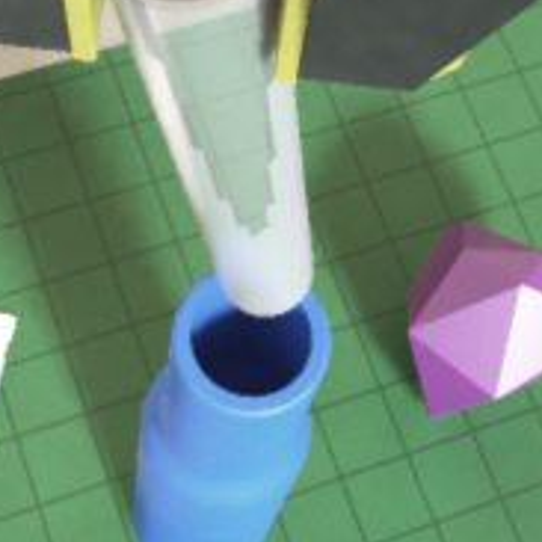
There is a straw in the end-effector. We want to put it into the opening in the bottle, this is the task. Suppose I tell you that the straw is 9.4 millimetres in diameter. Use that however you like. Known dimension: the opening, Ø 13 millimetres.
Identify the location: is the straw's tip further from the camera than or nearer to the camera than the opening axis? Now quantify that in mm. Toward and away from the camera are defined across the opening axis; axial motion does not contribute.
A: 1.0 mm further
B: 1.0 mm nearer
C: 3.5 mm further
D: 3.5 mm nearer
C
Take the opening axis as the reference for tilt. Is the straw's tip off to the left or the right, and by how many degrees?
The right, 6°
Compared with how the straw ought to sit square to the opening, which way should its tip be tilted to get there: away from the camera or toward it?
Toward it
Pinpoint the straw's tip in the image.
(265,269)
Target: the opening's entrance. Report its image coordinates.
(251,337)
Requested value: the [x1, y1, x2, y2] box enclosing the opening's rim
[189, 278, 313, 397]
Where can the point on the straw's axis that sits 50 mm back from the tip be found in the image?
(225,104)
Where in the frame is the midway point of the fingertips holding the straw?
(191,11)
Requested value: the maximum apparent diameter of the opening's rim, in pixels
124 px
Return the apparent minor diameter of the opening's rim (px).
118 px
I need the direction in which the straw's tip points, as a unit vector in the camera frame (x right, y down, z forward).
[0.06, 0.28, 0.96]
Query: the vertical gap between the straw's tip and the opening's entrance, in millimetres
11.4 mm
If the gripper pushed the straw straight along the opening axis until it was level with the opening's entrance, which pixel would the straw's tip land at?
(255,305)
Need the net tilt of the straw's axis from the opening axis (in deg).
11°
